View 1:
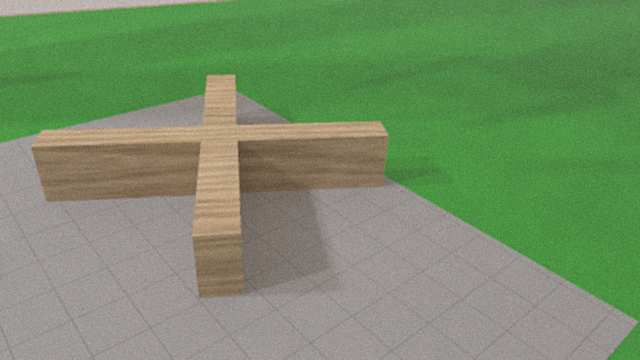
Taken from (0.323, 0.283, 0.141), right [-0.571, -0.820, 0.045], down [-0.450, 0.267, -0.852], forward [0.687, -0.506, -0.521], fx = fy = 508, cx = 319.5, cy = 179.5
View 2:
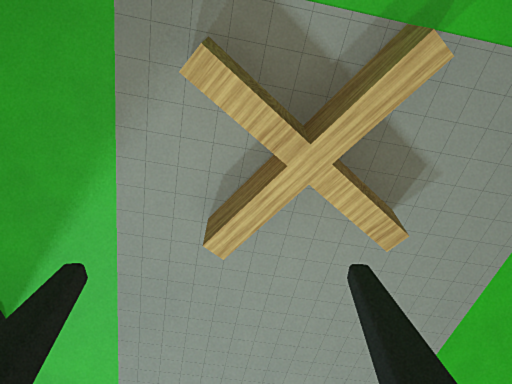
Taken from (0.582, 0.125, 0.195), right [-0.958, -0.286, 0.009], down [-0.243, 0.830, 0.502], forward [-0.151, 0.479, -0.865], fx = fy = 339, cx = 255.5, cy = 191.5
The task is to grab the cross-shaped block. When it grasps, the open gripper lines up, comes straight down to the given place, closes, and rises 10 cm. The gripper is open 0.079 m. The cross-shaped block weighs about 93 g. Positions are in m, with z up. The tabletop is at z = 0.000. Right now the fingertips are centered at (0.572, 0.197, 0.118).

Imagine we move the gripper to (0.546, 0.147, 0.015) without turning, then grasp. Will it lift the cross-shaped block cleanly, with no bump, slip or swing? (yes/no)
no

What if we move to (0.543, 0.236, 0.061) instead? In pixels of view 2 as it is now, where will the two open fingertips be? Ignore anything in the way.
(188, 259) and (341, 259)

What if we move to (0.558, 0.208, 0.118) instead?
(129, 303) and (373, 303)
